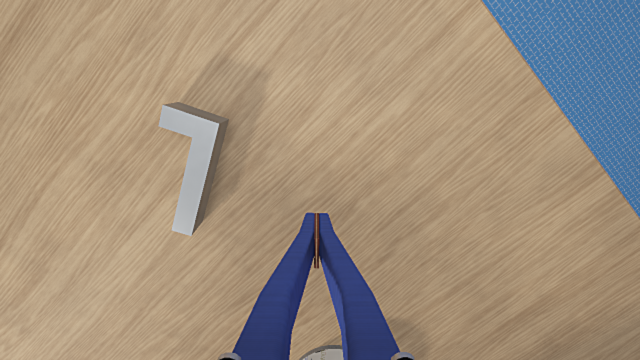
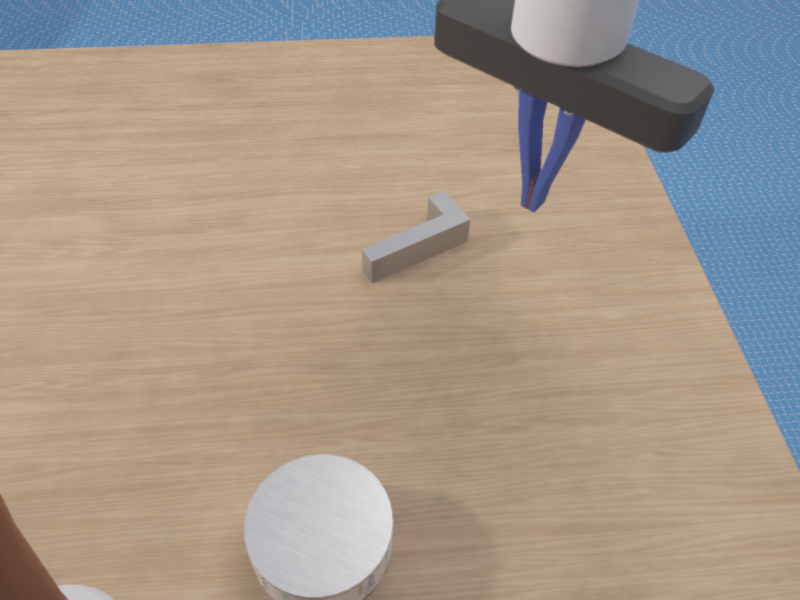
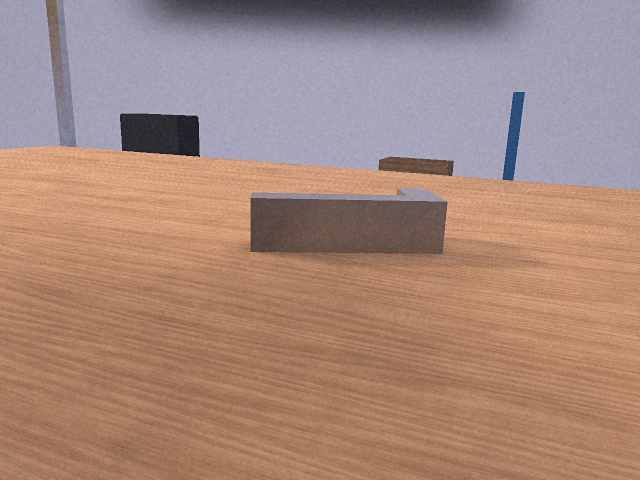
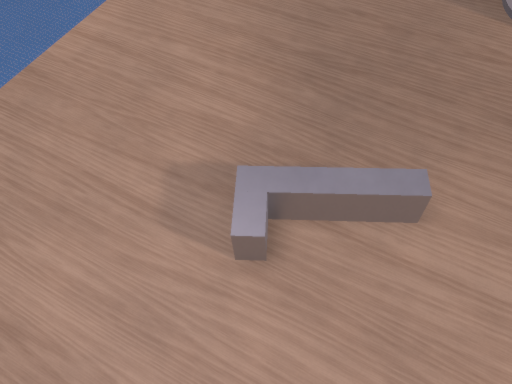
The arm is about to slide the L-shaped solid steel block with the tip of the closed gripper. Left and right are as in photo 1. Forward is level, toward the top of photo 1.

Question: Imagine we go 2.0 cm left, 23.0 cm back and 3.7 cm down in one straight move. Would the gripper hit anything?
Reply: No.
